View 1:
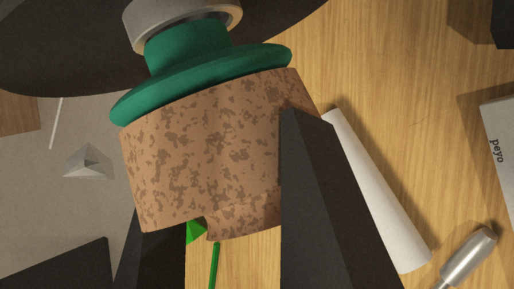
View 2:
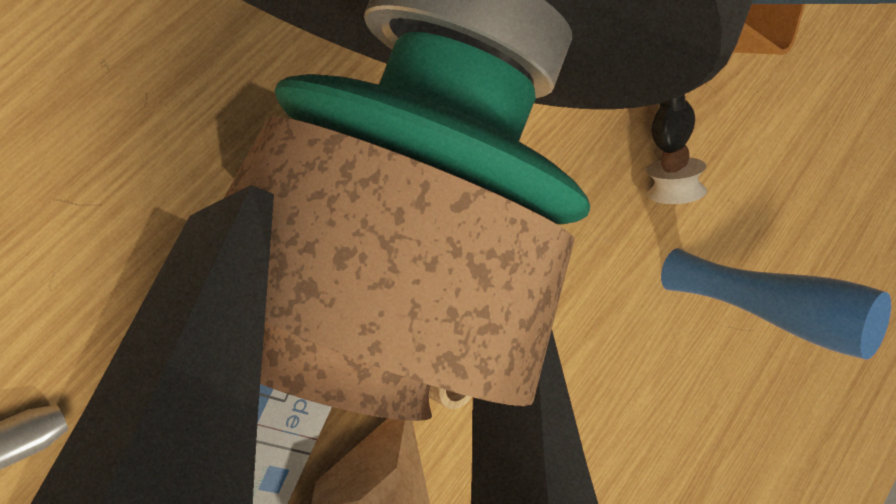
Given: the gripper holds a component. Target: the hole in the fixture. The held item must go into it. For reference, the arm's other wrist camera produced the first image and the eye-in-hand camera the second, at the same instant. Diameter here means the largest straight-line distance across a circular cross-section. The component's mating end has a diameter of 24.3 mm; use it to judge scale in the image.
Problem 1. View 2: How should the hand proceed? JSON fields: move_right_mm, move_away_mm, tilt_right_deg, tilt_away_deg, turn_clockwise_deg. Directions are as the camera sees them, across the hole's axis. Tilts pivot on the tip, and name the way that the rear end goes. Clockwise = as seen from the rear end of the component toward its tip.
{"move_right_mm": -2.0, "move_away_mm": 2.0, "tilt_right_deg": 1, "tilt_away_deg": -1, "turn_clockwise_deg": 0}
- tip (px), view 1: (183, 37)
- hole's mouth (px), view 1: (189, 33)
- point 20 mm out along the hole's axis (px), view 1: (213, 98)
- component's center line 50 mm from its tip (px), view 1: (247, 203)
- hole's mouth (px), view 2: (457, 57)
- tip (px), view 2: (467, 65)
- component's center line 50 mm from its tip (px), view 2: (354, 355)
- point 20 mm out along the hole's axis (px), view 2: (414, 171)
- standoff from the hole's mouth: 1.2 mm
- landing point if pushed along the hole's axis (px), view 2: (470, 58)
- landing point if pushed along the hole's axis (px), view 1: (182, 33)

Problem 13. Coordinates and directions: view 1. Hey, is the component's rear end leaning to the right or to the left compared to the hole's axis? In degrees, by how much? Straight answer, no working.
right, 1 deg
